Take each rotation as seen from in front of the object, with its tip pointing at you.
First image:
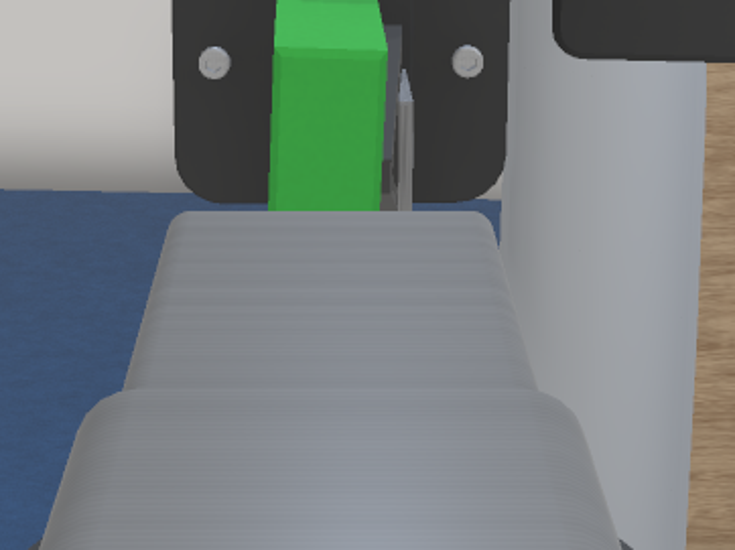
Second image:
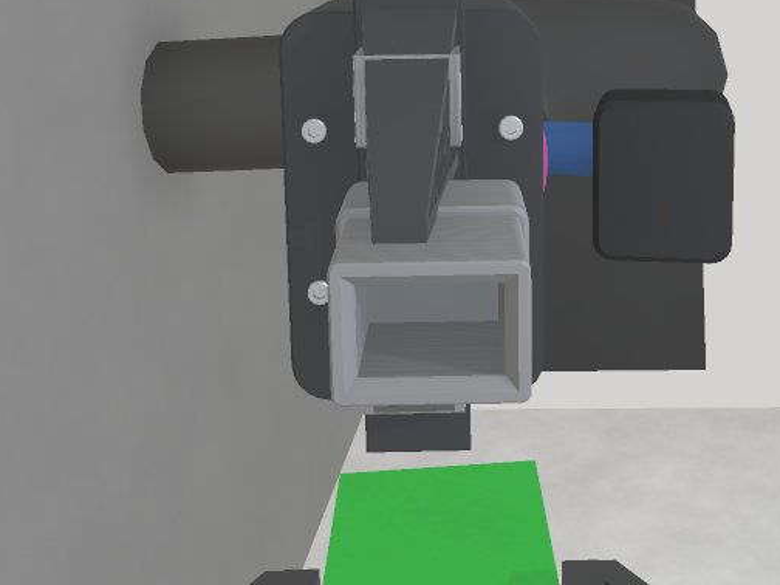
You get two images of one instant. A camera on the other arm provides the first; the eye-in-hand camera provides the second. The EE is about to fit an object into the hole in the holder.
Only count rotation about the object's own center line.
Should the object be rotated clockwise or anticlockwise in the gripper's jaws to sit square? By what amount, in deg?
2° anticlockwise

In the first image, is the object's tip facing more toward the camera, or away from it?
toward

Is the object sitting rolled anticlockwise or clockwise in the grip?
clockwise

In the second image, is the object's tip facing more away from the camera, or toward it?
away
